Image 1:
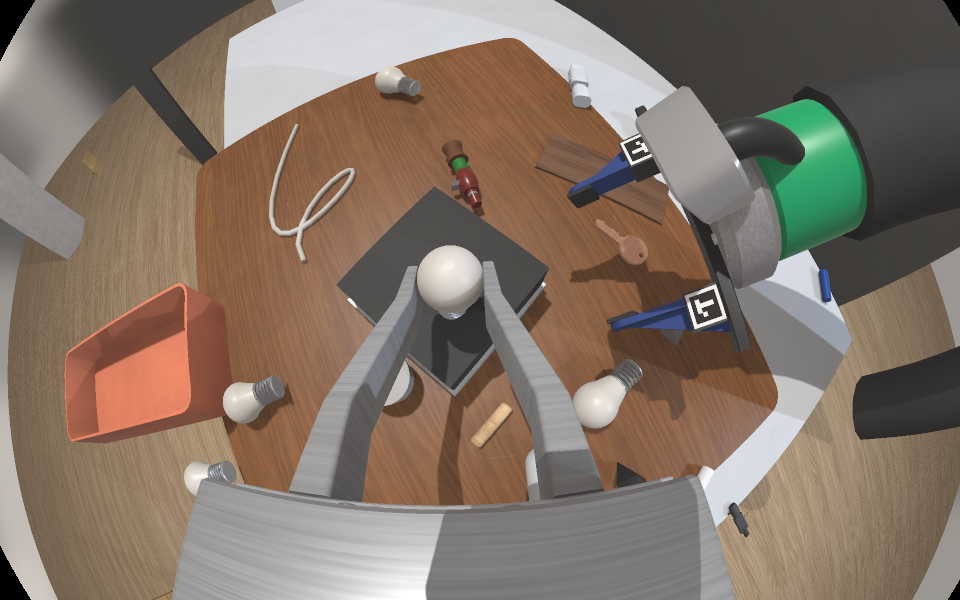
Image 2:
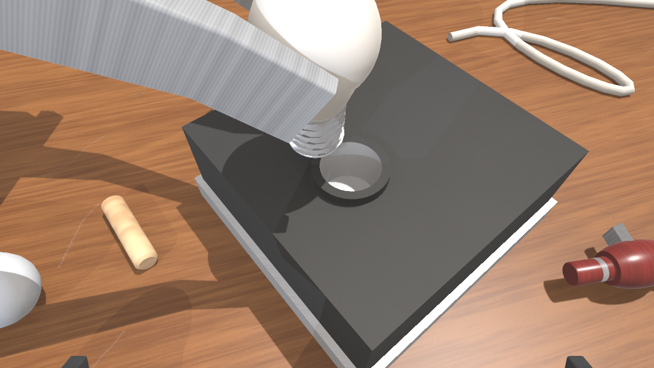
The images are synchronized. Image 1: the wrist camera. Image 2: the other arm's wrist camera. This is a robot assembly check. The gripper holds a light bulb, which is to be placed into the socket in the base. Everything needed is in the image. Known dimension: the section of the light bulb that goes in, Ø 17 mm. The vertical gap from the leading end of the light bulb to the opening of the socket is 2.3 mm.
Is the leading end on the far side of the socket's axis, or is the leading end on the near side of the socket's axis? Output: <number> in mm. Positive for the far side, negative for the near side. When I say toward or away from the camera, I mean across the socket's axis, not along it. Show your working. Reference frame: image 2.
Image 2: leading end at [315, 136], socket at [350, 165]
Image 1: leading end at [452, 304], socket at [465, 285]
Let g be the gap along the axis, d the offset away from image 2's camera, and s the offset to the right in image 2
s ≈ -10.5 mm
In image 2 it looks 7.8 mm out along the axis: 0.62 g + 0.79 d + 0.06 s = 7.8
In image 1 it looks -8.4 mm across the axis (right is positive): -1.0 d - 0.04 s = -8.4
Solving: g = 2.4 mm, d = 8.8 mm
Final answer: 8.8

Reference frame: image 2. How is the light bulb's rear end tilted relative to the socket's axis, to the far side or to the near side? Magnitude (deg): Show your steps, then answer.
Leading end at [315, 136]
30 mm back along its center line: [314, 55]
If it were straight, that would be at [313, 50]
The difference has a component of 5.0 px to the near side
At about 2.7 px/mm, that's 5.0 / 2.7 = 1.9 mm
Its rear end leans asin(1.9 / 30) = 4° that way, so its leading end points to the far side
Final answer: 4° to the near side

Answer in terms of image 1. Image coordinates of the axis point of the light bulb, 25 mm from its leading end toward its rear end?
[450, 287]

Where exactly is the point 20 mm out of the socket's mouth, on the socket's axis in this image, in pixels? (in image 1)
[464, 271]

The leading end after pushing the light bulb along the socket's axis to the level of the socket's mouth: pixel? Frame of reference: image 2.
[315, 141]

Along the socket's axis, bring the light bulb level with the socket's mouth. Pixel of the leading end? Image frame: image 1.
[452, 306]

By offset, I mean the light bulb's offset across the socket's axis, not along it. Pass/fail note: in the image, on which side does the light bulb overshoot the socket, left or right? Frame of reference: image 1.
Left
